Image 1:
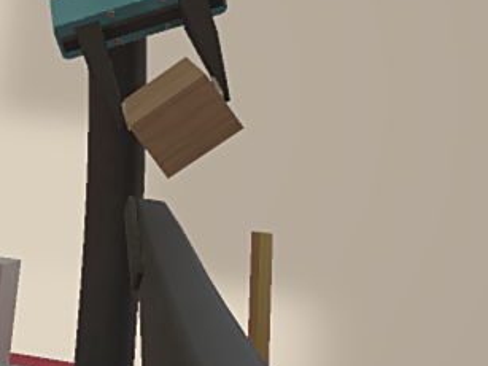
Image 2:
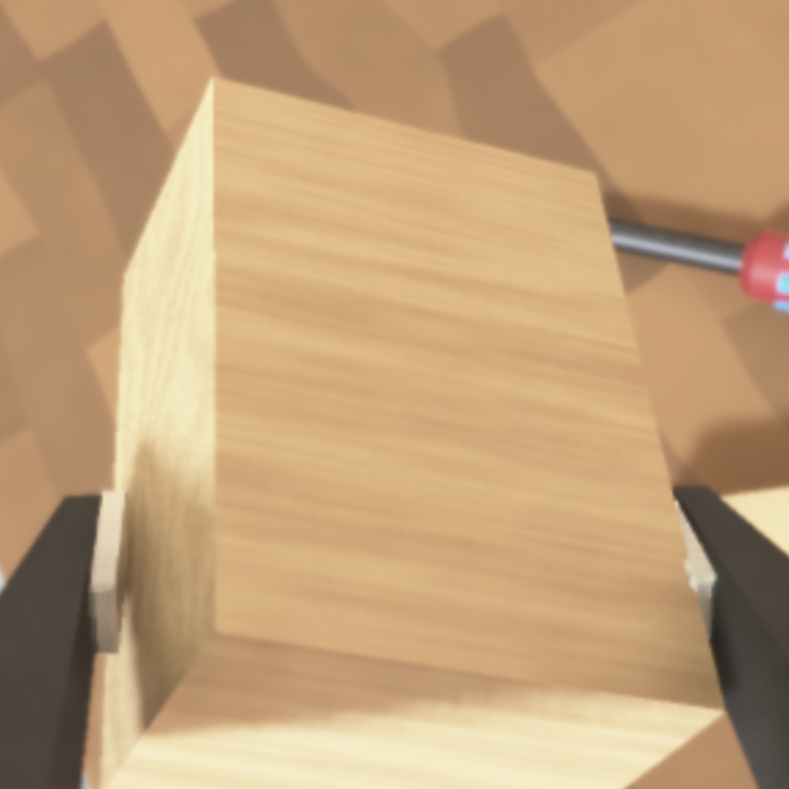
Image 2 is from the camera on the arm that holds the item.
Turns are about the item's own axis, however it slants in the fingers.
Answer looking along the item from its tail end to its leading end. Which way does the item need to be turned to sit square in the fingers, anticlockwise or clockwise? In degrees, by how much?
anticlockwise, 20°
